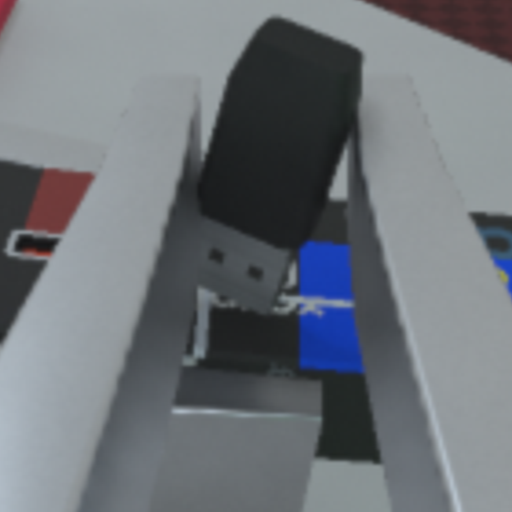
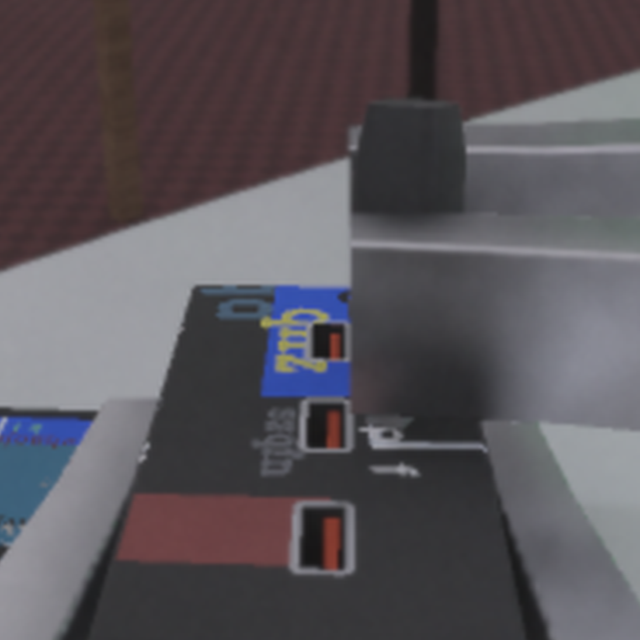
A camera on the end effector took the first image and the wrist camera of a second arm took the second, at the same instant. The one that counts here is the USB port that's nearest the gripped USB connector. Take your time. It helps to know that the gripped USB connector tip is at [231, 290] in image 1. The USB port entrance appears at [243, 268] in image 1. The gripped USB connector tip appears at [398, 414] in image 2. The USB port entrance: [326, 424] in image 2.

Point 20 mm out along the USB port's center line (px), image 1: [260, 140]
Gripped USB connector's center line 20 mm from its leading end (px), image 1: [272, 162]
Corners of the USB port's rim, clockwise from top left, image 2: [307, 401], [345, 402], [345, 449], [305, 448]
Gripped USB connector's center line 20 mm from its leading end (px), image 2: [407, 247]
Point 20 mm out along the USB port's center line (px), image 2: [328, 267]
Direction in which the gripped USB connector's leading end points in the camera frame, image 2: [-0.03, 0.96, 0.28]
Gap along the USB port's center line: 2 mm
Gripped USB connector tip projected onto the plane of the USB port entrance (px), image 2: [397, 431]
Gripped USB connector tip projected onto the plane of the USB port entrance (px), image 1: [229, 305]
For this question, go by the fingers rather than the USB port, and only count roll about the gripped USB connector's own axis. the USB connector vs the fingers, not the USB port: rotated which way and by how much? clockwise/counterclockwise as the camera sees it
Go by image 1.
clockwise, 20°
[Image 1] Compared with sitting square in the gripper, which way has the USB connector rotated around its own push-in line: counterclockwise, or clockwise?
It has rotated clockwise, by 20 degrees.
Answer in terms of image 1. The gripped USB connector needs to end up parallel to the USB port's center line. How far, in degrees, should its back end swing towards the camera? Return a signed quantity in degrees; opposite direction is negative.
-1
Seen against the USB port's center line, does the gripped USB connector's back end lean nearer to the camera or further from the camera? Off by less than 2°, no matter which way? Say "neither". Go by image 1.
neither
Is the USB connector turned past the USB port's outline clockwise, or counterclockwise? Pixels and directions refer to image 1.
clockwise
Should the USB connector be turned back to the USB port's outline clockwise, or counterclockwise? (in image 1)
counterclockwise
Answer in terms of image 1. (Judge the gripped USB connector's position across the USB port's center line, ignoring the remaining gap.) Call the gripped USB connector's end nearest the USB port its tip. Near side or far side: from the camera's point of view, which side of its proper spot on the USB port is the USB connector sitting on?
Near side
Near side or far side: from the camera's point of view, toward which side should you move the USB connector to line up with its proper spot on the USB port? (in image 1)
Far side
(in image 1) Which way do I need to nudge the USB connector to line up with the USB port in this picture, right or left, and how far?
Right, 1 mm
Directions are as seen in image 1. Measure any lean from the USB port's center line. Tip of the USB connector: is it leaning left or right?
Left.
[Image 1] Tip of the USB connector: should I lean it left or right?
Right.
